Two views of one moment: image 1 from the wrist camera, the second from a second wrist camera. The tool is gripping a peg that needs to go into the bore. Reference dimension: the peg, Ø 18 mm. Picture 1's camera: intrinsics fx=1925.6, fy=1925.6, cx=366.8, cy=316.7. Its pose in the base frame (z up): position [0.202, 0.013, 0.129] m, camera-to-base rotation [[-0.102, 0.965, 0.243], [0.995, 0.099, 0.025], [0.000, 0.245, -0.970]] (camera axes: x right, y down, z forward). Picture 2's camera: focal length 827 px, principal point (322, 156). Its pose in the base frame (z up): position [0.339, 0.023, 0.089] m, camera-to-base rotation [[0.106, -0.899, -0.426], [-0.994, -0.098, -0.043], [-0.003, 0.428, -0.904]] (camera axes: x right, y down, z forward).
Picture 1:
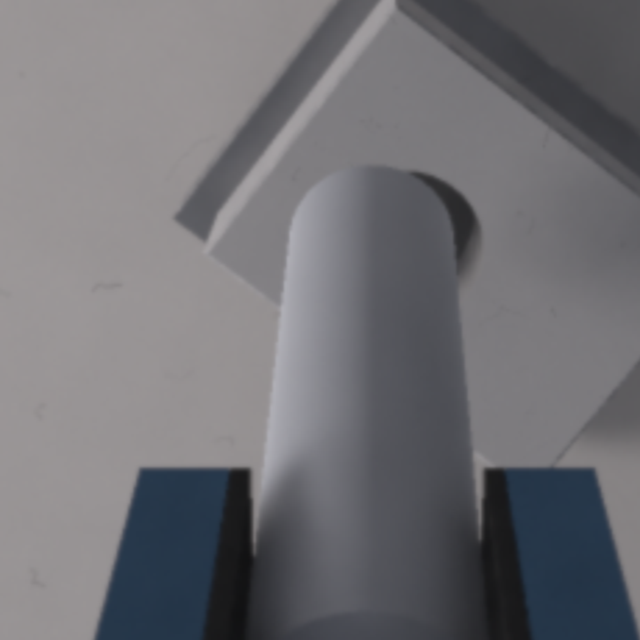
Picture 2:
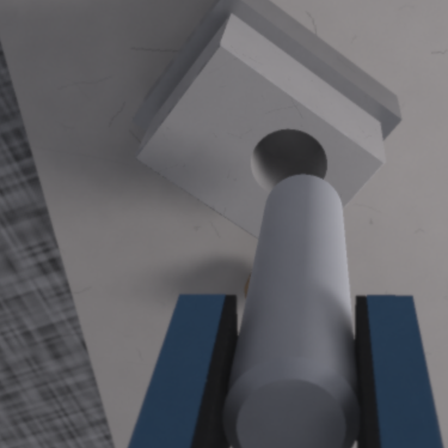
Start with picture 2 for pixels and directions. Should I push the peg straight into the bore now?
No. Tilt the peg's rear end 10.8 degrees away from the camera, pivoting on its tip. Move the peg 4.2 mm left and 4.4 mm toward the camera. Then push it straight in.
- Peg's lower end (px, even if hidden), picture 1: (371, 235)
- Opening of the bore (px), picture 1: (404, 249)
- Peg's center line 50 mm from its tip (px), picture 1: (369, 454)
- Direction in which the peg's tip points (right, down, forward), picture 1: [0.01, -0.42, 0.91]
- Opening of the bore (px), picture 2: (289, 164)
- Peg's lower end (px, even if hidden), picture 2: (303, 209)
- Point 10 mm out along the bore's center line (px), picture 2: (287, 182)
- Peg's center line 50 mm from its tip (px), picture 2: (298, 298)
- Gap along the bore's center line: 14.3 mm
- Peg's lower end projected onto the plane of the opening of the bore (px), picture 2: (305, 181)
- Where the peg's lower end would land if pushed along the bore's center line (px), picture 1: (371, 210)

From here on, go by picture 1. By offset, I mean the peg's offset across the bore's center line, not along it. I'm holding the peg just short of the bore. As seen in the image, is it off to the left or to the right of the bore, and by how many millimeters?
To the left, 3.9 mm

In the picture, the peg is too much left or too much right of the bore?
Too much left
